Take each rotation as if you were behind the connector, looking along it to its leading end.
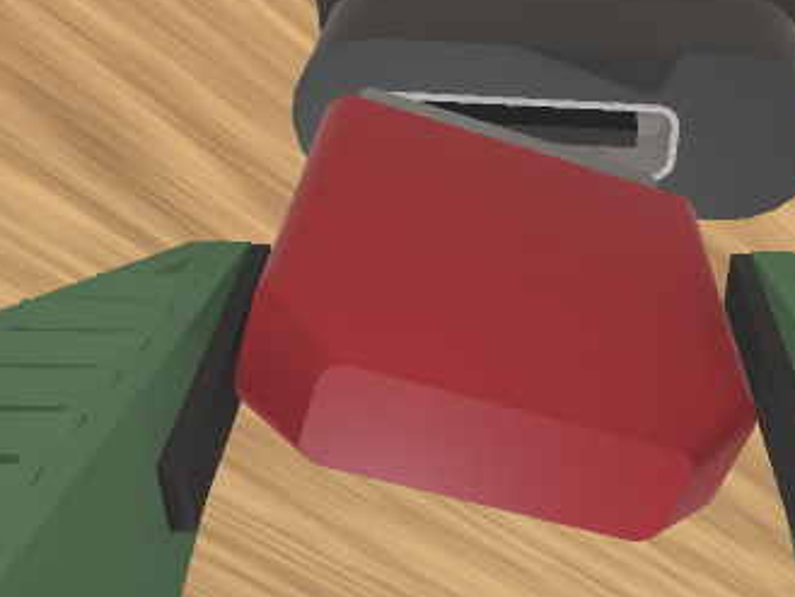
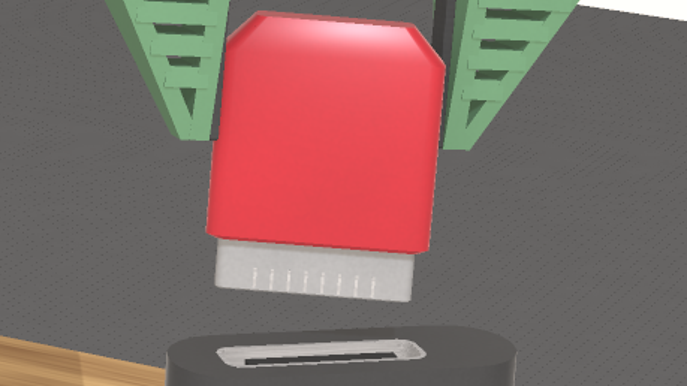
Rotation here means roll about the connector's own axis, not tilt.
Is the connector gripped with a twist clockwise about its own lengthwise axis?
Yes
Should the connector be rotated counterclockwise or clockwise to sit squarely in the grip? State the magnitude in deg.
17.4° counterclockwise
